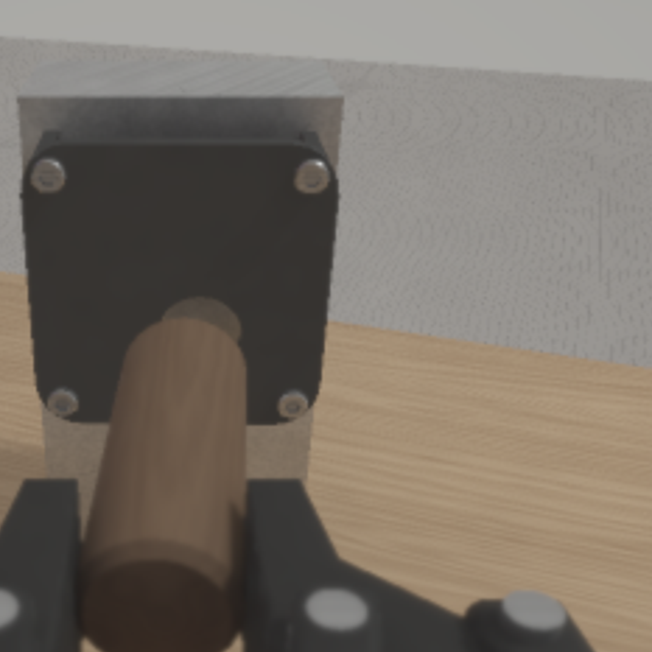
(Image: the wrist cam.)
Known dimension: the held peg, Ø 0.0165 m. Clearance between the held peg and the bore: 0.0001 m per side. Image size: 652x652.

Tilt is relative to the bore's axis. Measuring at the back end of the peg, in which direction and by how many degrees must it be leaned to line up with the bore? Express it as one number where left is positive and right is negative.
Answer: -3.2°
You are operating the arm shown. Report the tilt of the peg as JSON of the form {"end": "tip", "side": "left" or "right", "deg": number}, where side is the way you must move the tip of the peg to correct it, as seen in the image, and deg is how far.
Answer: {"end": "tip", "side": "left", "deg": 3.2}
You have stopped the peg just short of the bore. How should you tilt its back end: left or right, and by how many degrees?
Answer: Right, 3.2°
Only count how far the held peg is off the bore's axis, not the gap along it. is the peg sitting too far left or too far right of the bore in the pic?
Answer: too far left
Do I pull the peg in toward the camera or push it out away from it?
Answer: Push it out away from the camera, 22.6 mm.
